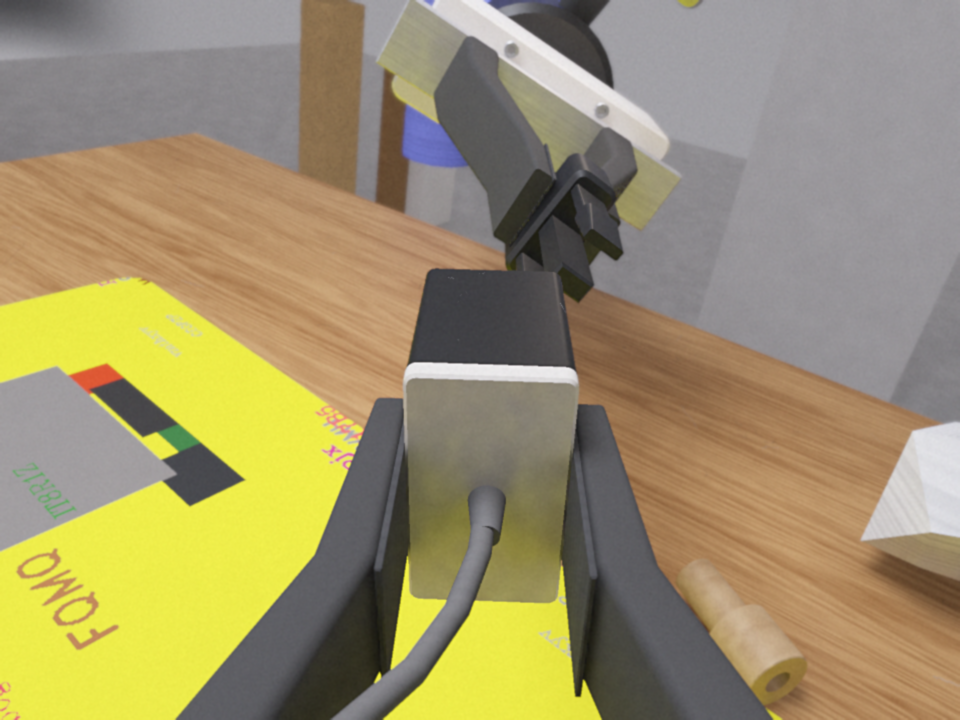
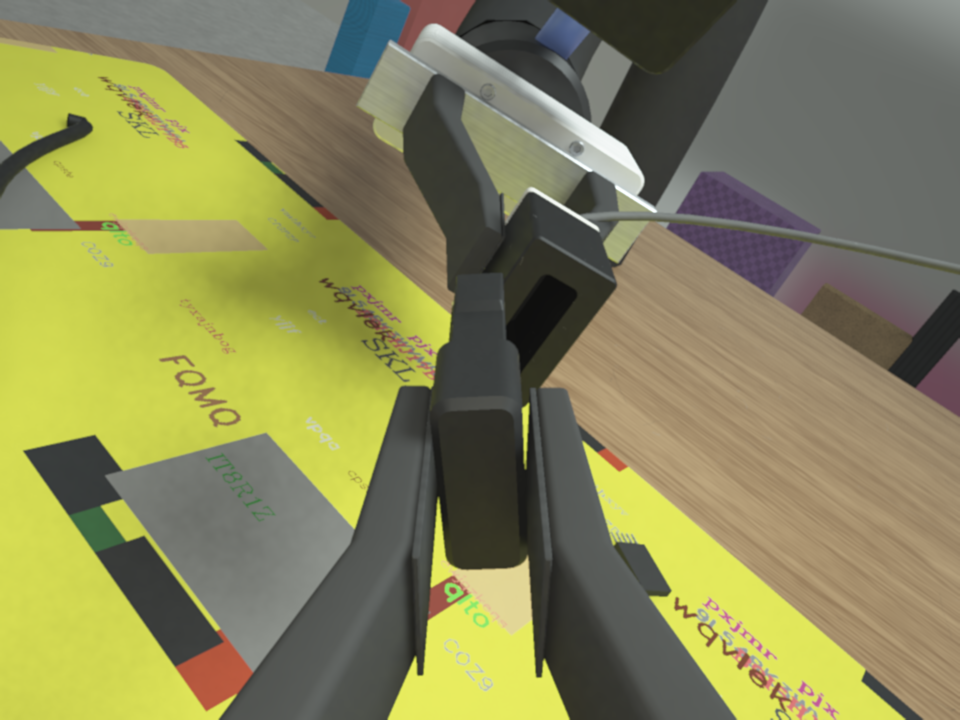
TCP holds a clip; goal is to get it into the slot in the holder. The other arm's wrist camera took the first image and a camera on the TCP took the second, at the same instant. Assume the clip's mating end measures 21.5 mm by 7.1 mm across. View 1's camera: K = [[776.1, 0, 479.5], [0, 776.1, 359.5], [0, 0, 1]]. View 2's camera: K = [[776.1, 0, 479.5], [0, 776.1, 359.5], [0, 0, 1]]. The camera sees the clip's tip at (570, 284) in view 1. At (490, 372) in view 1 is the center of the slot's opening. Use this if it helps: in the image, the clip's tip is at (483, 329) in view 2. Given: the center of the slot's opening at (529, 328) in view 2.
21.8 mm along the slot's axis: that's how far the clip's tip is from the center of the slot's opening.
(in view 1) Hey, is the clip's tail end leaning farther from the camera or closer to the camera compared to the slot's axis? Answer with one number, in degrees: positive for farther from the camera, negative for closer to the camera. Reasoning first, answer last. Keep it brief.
Tip at (570, 284)
30 mm back along its center line: (557, 224)
If it were straight, that would be at (559, 223)
The difference has a component of 1.2 px farther from the camera
At about 4.73 px/mm, that's 1.2 / 4.73 = 0.3 mm
Its tail end leans asin(0.3 / 30) = 1° that way, so its tip points closer to the camera
So: 1
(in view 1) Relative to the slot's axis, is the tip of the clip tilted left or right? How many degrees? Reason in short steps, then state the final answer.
Tip at (570, 284)
30 mm back along its center line: (557, 224)
If it were straight, that would be at (559, 223)
The difference has a component of 1.5 px left
At about 4.99 px/mm, that's 1.5 / 4.99 = 0.3 mm
Its tail end leans asin(0.3 / 30) = 1° that way, so its tip points right
So: 1° right
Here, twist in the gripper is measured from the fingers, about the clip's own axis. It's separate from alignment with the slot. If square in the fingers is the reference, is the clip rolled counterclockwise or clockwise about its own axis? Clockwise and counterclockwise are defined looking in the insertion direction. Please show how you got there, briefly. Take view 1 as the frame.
Across its tip, its midline runs from (535, 325) to (608, 240)
Square in the fingers, that would run from (538, 327) to (604, 237)
So it's rolled about 4° counterclockwise
So: Counterclockwise
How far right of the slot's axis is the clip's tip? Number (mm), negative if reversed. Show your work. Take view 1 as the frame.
Tip at (570, 284), slot at (490, 372)
Gap along the axis ≈ 21.8 mm
Pushed straight in, it lands at (582, 345)
Its miss has a component of 93.9 px right
Scale that way ≈ 6.91 px/mm
Offset = 93.9 / 6.91 = 13.6 mm
So: 13.6
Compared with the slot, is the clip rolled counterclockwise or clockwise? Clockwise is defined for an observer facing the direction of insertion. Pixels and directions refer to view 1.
Counterclockwise
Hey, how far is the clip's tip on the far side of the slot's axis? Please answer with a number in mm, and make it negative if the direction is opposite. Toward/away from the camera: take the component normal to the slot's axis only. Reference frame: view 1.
-3.3
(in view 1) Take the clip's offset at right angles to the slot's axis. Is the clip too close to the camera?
Yes.
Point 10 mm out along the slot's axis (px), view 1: (491, 340)
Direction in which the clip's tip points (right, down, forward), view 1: [-0.02, 0.48, -0.87]
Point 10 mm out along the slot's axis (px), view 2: (531, 354)
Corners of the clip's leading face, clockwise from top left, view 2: (455, 275), (502, 272), (508, 380), (464, 382)
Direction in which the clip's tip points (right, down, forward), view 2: [0.01, -0.51, 0.86]
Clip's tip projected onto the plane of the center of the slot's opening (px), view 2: (483, 274)
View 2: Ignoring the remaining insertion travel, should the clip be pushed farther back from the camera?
Yes.
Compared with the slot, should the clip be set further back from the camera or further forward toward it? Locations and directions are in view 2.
Further back
